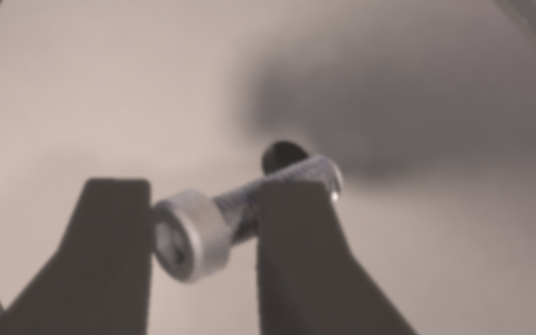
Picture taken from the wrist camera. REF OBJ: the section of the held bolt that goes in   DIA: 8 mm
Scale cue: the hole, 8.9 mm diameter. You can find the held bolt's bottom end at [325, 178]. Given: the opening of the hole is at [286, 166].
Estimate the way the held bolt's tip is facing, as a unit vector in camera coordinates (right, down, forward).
[0.78, -0.25, 0.57]
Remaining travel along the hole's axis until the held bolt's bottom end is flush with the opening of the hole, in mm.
4.0 mm
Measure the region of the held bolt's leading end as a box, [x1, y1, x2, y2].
[308, 155, 343, 202]
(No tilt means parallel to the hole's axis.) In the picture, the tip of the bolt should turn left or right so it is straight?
left
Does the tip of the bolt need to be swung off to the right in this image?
No.
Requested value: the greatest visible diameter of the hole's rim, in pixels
55 px
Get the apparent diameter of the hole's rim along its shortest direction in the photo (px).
48 px
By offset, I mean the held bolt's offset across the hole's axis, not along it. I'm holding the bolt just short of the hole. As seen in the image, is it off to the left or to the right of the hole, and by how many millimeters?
To the right, 7.7 mm
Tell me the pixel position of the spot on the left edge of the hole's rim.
[260, 162]
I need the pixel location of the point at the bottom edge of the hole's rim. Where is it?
[286, 191]
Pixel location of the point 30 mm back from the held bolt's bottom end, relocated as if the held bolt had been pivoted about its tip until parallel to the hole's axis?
[259, 264]
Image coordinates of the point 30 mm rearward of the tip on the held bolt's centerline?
[172, 243]
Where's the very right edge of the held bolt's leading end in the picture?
[343, 187]
